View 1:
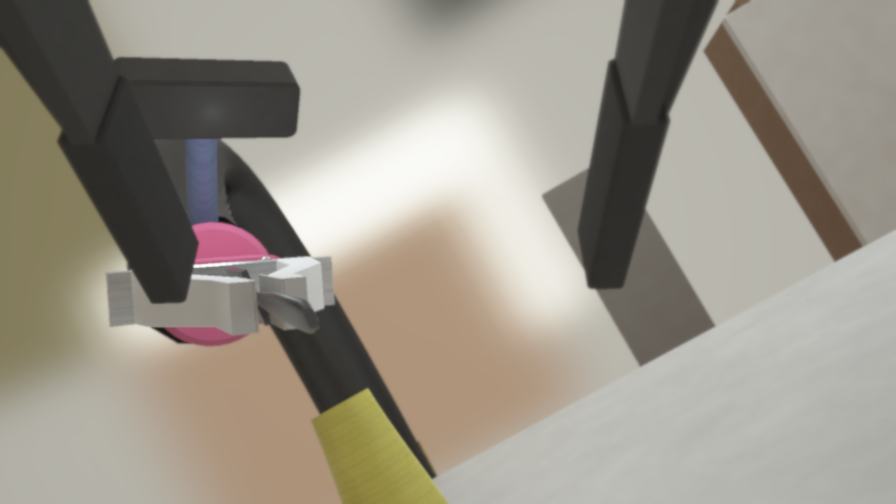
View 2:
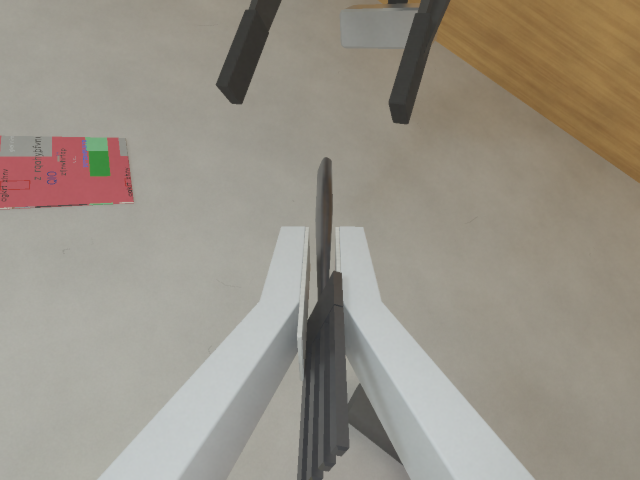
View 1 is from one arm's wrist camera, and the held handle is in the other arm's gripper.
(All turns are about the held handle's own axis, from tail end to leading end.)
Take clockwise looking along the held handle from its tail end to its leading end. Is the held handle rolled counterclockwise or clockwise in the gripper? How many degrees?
Clockwise, 20.6°
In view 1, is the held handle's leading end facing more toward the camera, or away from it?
Toward
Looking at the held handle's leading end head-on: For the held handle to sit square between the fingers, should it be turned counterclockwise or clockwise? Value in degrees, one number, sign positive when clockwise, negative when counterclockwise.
20.6
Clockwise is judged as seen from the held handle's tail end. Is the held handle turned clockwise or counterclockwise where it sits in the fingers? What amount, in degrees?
Clockwise, 20.6°
